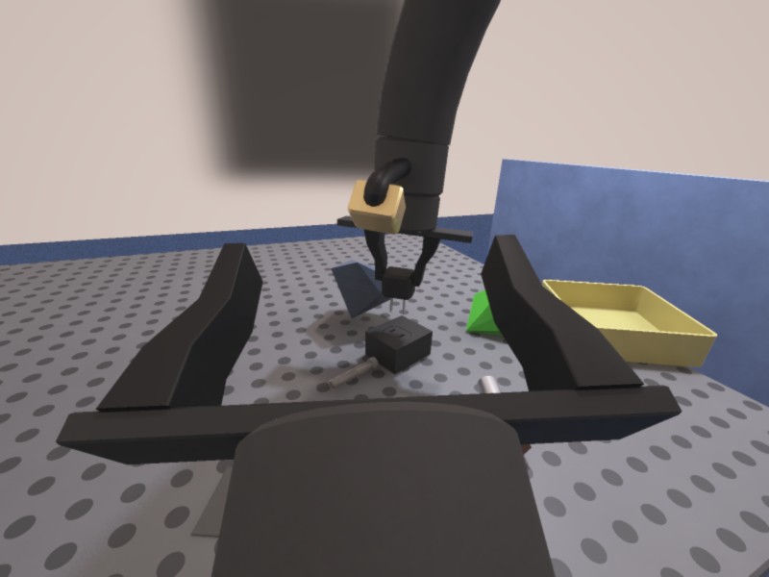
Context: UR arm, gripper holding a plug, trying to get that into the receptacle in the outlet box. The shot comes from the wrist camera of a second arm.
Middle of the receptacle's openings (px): (397, 333)
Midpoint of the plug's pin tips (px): (397, 311)
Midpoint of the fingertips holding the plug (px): (399, 280)
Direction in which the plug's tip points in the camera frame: [-0.03, 0.91, 0.41]
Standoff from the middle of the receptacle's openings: 22 mm
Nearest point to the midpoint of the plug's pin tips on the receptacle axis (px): (398, 313)
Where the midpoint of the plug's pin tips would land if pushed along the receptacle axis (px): (396, 331)
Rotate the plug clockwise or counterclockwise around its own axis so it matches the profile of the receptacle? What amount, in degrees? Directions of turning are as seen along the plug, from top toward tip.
Unclear from this view: probably between 44° clockwise and 12° clockwise. A closer look or another angle would help.
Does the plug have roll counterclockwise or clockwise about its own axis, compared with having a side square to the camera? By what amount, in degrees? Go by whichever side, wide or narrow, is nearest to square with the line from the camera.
Hard to tell from this view: somewhere between 32° clockwise and 0°. I'd look again from closer, or from another side.
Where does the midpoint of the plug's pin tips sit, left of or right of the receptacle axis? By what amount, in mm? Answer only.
Left, 1 mm
